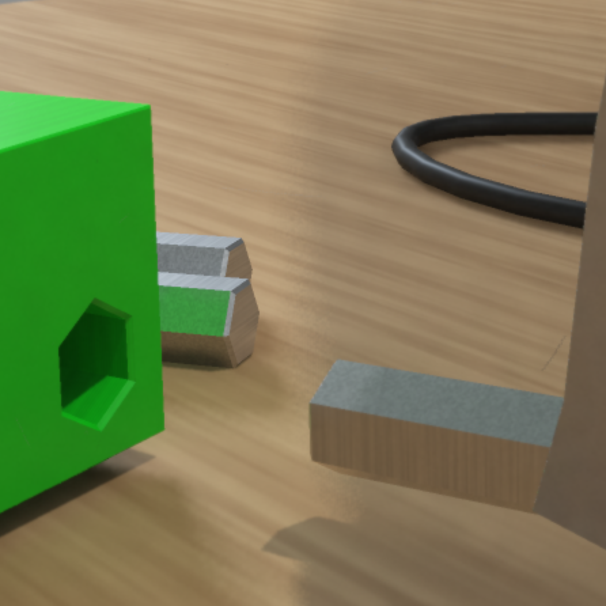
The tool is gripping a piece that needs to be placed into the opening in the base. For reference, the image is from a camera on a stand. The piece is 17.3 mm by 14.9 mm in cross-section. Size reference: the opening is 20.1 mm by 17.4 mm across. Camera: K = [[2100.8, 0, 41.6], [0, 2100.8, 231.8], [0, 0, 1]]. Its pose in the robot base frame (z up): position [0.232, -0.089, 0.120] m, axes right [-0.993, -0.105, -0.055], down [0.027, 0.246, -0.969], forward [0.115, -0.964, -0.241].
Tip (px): [334, 415]
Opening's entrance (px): [97, 365]
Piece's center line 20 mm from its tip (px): [460, 439]
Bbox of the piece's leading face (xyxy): [308, 366, 358, 465]
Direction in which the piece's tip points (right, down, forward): [-0.78, -0.11, 0.62]
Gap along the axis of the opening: 43 mm
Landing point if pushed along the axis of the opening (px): [98, 371]
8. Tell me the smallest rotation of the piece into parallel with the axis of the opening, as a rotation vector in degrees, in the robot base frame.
[0, 0, 0]
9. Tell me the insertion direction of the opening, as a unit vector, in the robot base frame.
[0.84, -0.54, 0.00]
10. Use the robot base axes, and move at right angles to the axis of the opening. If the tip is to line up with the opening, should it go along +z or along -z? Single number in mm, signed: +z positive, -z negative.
1
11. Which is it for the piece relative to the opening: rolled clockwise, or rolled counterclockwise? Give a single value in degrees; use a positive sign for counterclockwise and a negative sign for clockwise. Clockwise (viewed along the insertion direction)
0
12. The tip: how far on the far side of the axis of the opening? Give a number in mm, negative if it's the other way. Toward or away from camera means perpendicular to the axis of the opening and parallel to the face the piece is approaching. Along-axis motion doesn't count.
0
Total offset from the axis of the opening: 1 mm
